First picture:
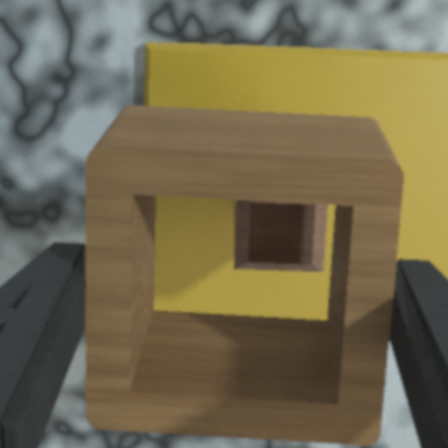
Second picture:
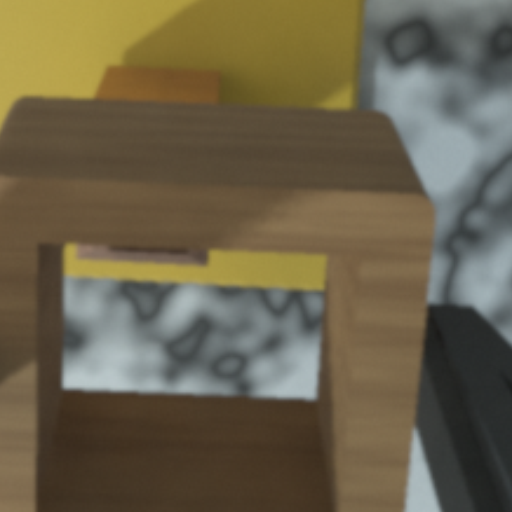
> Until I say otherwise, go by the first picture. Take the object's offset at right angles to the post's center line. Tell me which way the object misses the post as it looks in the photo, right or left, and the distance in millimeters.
Left, 5.3 millimeters
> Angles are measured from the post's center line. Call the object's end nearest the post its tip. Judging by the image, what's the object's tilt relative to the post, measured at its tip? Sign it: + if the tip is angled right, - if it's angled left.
2°
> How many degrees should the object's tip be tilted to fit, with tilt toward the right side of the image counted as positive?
-2°
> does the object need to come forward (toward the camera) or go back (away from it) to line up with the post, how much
back, 3.9 mm
